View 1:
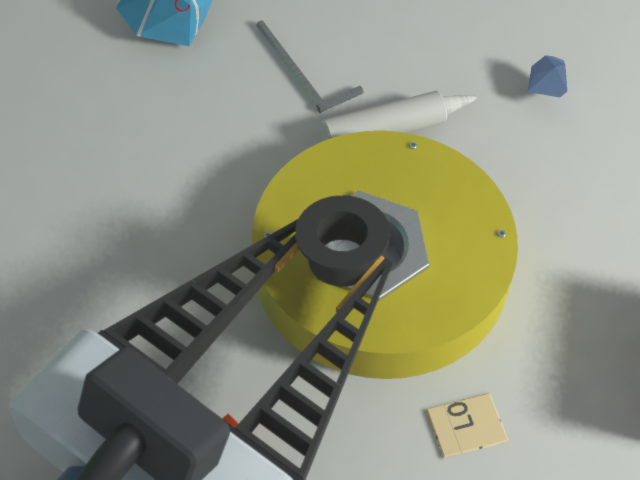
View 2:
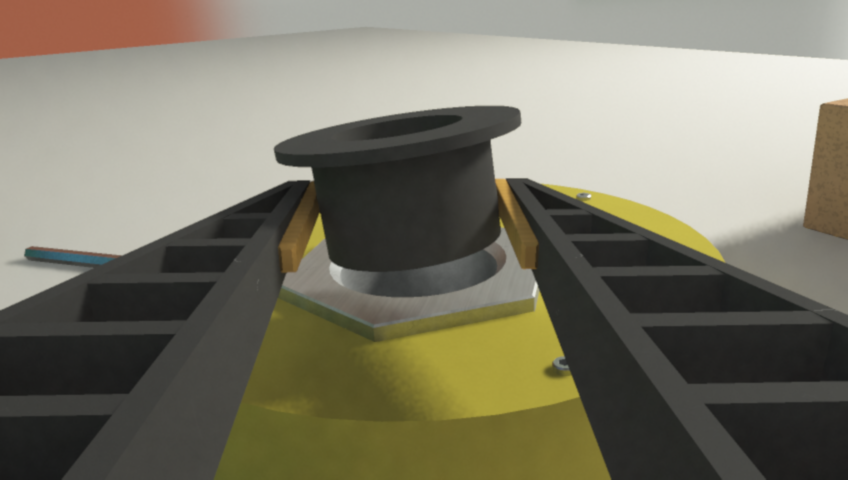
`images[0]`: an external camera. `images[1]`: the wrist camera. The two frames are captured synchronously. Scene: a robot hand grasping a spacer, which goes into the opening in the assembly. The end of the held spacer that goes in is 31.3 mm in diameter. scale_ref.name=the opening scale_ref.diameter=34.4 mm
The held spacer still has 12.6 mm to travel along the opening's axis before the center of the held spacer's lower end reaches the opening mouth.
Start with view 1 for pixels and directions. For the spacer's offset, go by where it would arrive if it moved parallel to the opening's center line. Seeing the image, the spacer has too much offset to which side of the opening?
The left
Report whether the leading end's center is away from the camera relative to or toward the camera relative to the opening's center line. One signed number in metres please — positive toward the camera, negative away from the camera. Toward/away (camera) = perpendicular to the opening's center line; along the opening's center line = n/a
0.0185
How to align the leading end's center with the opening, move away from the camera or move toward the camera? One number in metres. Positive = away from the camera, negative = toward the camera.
0.0185
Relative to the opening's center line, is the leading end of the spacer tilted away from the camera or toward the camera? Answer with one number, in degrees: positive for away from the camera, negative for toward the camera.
-5
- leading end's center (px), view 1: (342, 259)
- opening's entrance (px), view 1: (368, 242)
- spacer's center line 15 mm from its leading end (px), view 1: (342, 238)
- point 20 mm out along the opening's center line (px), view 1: (370, 218)
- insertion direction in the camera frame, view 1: [-0.02, 0.54, 0.84]
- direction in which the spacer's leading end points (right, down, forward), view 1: [0.00, 0.62, 0.78]
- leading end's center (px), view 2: (414, 240)
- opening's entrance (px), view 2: (417, 259)
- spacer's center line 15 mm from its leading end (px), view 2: (401, 158)
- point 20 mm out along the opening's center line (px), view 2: (411, 170)
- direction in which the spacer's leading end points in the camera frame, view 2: [0.14, 0.95, 0.29]
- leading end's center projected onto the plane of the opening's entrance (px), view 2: (419, 303)
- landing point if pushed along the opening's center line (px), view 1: (341, 273)
